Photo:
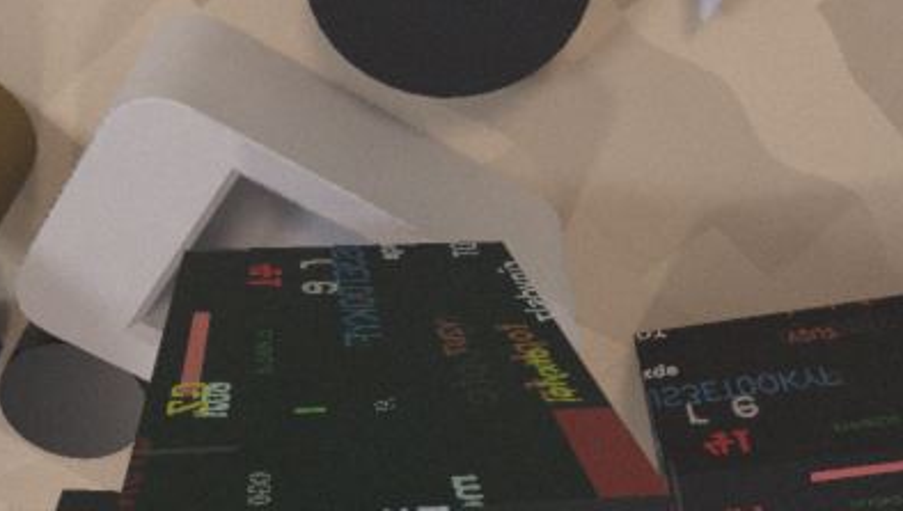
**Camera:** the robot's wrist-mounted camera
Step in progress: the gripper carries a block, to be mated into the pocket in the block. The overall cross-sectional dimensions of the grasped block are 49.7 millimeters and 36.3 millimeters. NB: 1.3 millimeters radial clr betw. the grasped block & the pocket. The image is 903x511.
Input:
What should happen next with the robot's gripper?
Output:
Tilt the block's back end 6 degrees to the left and 21 degrees further from the camera, pivoting on its leading end. Roll it 31 degrees clockwise, as seen from its back end. Shift the block 6.0 mm to the left and 13.2 mm further from the camera. Then slide it straight in.

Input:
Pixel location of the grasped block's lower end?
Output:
[345, 358]

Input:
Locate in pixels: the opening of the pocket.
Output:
[313, 323]

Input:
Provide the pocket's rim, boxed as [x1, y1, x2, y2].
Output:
[137, 180, 494, 450]

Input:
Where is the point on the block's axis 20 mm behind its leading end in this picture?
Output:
[354, 422]

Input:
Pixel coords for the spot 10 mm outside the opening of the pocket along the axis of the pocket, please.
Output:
[307, 365]

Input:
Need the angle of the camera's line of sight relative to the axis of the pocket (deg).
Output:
43

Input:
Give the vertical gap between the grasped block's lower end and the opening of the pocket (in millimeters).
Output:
21.0

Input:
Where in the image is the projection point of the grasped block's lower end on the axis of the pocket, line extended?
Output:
[299, 416]

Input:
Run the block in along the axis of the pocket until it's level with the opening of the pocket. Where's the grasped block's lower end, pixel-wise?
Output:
[354, 269]
